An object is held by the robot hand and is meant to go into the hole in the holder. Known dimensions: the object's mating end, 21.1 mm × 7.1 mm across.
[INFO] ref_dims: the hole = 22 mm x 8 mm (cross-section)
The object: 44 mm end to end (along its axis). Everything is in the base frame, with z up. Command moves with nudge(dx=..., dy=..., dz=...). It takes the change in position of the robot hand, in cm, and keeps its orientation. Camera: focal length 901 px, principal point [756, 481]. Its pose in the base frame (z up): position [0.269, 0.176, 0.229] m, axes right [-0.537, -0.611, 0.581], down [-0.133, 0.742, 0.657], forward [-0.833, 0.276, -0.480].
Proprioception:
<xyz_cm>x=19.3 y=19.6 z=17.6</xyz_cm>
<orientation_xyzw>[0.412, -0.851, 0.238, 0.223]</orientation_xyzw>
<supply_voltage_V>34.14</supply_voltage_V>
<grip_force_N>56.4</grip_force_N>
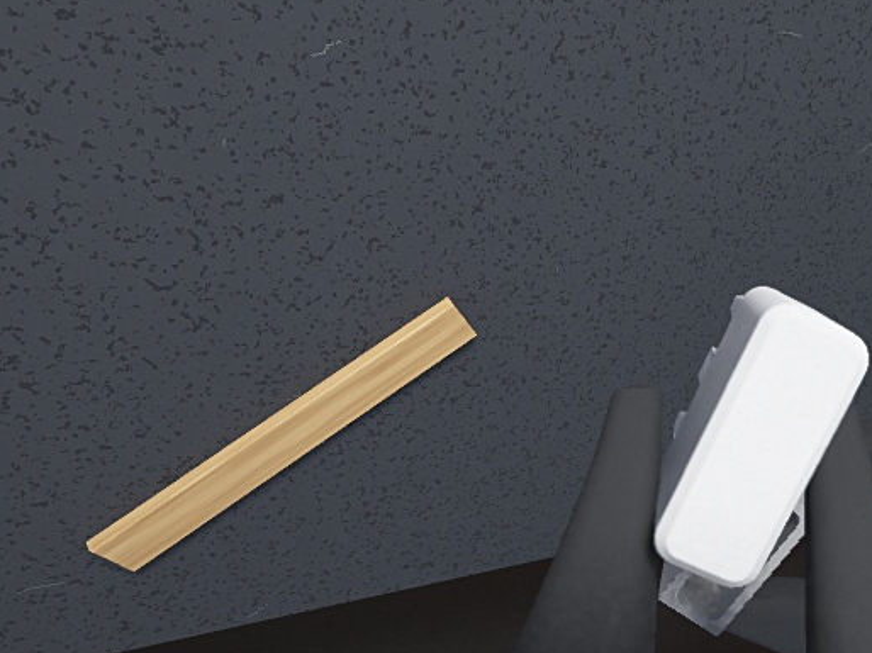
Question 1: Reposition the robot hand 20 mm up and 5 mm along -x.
nudge(dx=-0.5, dy=0.0, dz=2.0)

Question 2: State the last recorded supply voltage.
34.14 V

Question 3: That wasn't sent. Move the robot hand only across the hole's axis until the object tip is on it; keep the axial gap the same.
nudge(dx=-1.3, dy=2.3, dz=1.3)
